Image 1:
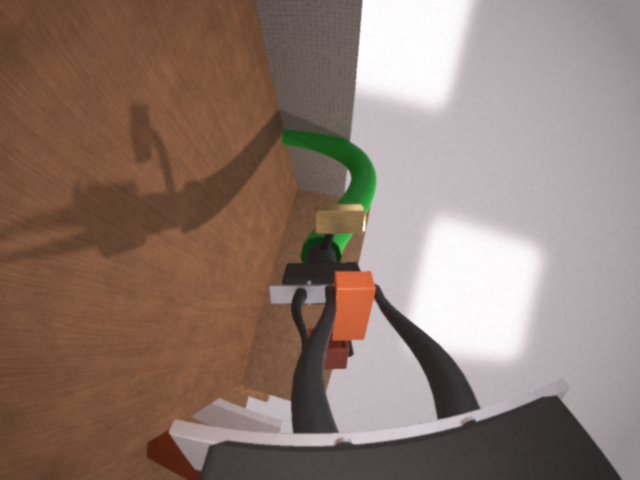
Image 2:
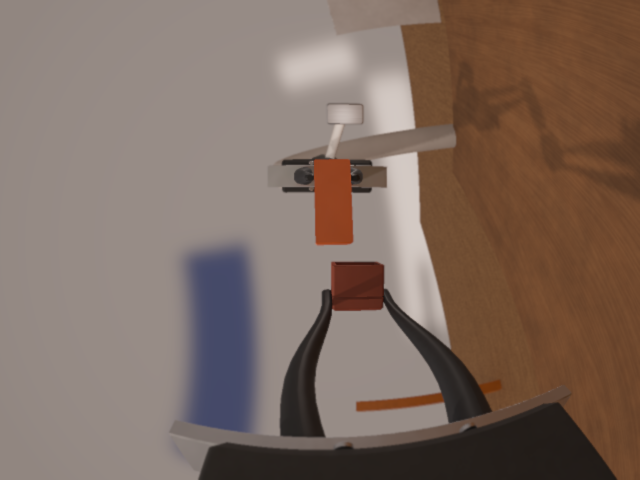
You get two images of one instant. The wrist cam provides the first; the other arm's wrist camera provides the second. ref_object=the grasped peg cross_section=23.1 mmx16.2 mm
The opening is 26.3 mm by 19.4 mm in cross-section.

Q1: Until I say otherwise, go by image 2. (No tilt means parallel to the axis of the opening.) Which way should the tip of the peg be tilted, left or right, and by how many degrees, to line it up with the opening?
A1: Left, 1.7 degrees
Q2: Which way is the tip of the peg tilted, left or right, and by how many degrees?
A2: Right, 1.7 degrees
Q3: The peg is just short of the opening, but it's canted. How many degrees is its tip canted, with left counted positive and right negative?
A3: -1.7°
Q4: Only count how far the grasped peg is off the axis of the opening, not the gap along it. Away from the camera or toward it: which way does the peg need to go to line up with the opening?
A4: toward
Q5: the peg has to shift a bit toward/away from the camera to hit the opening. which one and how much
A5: toward, 2 mm
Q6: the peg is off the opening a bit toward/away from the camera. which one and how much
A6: away, 2 mm
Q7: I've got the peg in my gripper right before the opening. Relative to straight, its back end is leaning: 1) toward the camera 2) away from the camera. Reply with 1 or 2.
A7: 2
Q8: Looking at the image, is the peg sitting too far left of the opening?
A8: Yes
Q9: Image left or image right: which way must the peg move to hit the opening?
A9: Image right
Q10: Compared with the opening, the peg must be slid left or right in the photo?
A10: Right
